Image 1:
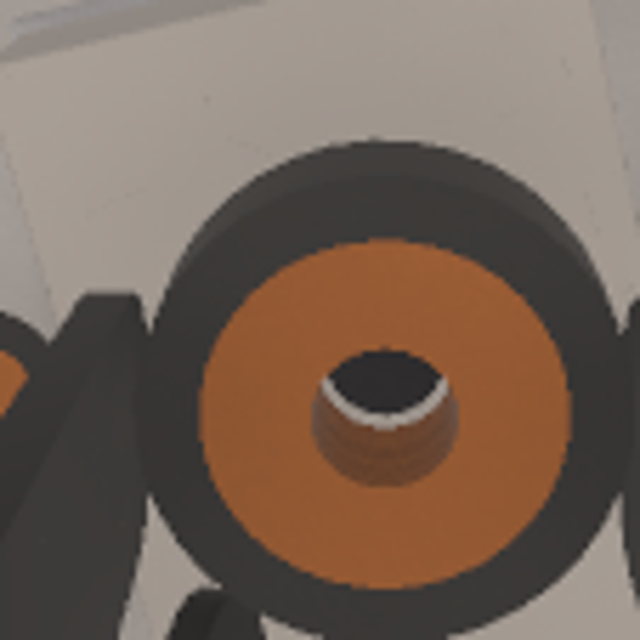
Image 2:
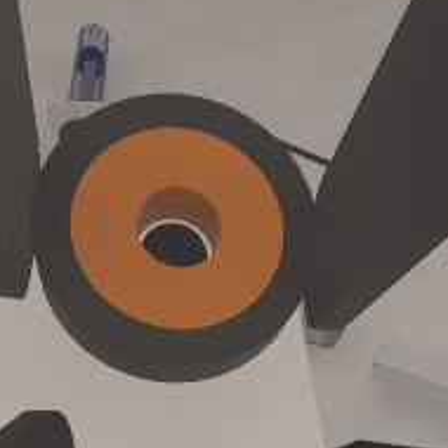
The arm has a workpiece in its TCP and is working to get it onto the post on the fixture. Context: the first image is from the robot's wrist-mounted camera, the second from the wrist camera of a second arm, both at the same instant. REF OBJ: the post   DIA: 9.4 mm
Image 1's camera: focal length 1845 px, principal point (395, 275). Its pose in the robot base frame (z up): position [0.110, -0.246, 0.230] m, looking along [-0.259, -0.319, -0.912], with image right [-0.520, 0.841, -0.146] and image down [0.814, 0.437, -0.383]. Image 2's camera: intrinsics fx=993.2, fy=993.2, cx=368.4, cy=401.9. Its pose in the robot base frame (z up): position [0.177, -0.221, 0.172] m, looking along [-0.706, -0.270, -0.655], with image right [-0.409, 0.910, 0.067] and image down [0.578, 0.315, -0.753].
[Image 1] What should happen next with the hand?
It's lined up and straight, so push it straight on.
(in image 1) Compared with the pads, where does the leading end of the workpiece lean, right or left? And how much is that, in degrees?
0°
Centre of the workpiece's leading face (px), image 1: (385, 363)
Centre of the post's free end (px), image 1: (385, 359)
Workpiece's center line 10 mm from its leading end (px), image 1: (385, 407)
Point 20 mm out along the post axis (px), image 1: (384, 454)
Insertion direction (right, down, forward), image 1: [0.00, -0.28, 0.96]
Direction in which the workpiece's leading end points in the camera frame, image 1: [0.00, -0.28, 0.96]
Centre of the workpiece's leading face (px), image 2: (173, 256)
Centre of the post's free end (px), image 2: (173, 254)
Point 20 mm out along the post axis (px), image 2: (183, 204)
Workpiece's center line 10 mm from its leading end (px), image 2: (178, 232)
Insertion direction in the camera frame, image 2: [-0.25, 0.16, 0.95]
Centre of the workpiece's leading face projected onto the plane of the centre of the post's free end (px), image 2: (173, 256)
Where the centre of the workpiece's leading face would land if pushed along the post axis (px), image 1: (385, 362)
